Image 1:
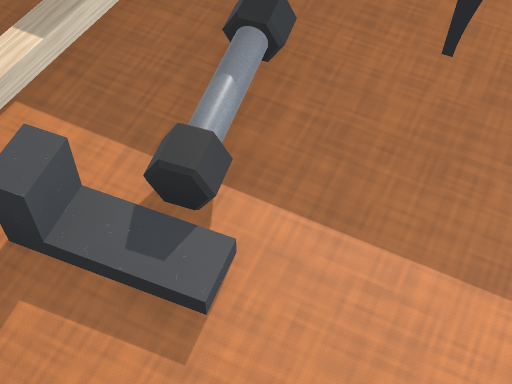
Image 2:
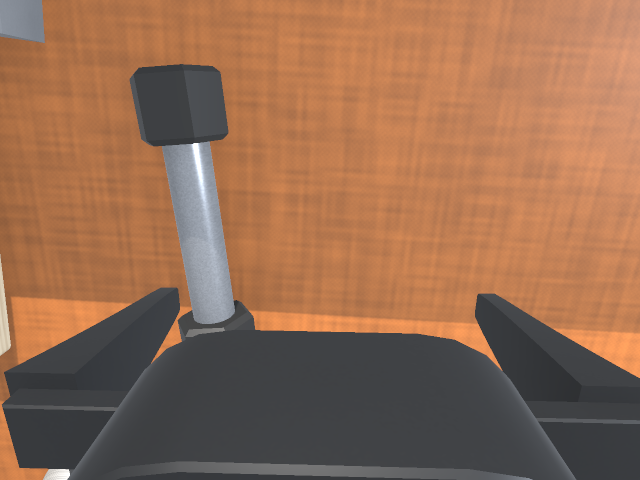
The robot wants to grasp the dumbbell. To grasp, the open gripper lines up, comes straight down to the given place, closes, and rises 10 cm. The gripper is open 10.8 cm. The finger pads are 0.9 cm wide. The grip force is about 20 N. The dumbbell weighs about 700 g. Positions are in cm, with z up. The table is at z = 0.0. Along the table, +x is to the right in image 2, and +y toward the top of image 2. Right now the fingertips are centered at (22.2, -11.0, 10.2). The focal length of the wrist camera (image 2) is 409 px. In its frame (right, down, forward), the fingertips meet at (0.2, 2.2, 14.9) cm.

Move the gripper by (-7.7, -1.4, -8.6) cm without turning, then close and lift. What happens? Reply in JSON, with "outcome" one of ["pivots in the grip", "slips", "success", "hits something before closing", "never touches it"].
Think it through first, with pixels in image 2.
Open fingertips: (102, 252) and (288, 256)
Their height above the table: 1.6 cm
Way in: clear.
The fingers overlap it by 1.6 cm from their tips.
Width at the pads: 2.3 cm
Once gripped, the pads press on it head-on.
Weight: about 700 g
Center of mass: (201, 233), 1.4 cm horizontally from the middle of where it's gripped
The pads can hold that.
Answer: {"outcome": "success"}

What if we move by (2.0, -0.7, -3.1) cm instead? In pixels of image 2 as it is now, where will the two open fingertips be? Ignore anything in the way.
(249, 281) and (495, 285)

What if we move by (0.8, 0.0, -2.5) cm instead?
(219, 272) and (475, 277)

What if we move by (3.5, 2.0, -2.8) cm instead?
(281, 224) and (545, 228)
